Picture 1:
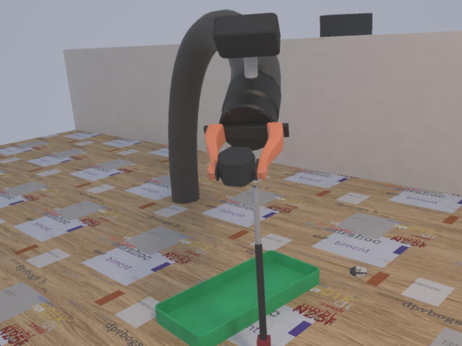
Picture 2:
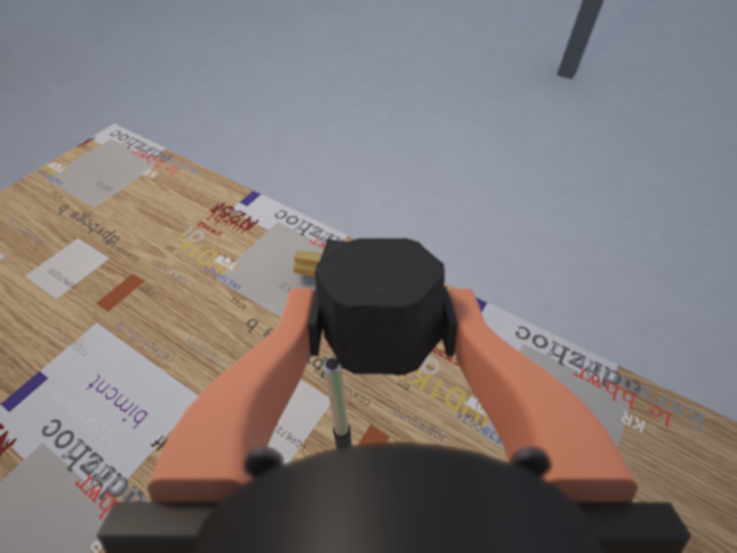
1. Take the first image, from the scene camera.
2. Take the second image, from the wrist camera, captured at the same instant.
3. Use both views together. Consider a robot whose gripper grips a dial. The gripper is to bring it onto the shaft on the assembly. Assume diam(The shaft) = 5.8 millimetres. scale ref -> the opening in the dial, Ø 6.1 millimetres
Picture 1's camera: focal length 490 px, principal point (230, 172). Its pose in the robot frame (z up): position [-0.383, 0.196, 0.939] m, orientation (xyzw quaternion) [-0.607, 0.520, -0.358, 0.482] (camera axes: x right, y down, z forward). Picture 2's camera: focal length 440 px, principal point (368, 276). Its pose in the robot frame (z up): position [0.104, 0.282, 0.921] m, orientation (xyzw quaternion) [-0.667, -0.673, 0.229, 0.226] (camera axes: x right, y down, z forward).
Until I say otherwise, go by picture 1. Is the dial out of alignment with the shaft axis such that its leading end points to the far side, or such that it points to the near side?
far side
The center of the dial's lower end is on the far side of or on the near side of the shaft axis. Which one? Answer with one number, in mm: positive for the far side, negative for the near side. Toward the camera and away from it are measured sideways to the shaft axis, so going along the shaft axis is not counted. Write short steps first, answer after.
Picture 1: leading end at (237, 177), shaft at (255, 185)
Picture 2: leading end at (382, 334), shaft at (332, 363)
Let g be the gap along the axis, d the offset away from picture 1's camera, and s the offset to the right in picture 1
s ≈ -15.5 mm
In picture 1 it looks 8.9 mm out along the axis: 0.95 g + 0.31 d + 0.01 s = 8.9
In picture 2 it looks 5.8 mm out along the axis: 0.45 g - 0.89 d = 5.8
Solving: g = 10.0 mm, d = -1.5 mm
=> -1.5
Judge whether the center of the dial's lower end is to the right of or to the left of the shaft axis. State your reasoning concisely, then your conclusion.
Leading end at (237, 177), shaft at (255, 185)
Gap along the axis ≈ 9.9 mm
Pushed straight on, it lands at (238, 187)
Its miss has a component of 16.7 px left
Scale that way ≈ 1.08 px/mm
Offset = 16.7 / 1.08 = 15.5 mm
=> left
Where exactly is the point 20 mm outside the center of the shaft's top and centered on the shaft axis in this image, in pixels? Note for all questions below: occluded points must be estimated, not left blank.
(254, 165)
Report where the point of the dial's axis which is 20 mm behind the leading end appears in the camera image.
(236, 158)
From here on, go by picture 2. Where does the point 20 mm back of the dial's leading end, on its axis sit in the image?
(379, 278)
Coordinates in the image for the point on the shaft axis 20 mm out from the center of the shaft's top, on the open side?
(327, 329)
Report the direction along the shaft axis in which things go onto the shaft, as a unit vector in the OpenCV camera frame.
[0.00, 0.61, 0.79]
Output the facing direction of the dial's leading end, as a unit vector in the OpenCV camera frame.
[0.05, 0.82, 0.57]
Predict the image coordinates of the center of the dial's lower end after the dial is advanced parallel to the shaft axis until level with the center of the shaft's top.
(381, 351)
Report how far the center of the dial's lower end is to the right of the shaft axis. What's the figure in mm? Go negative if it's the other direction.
15.2
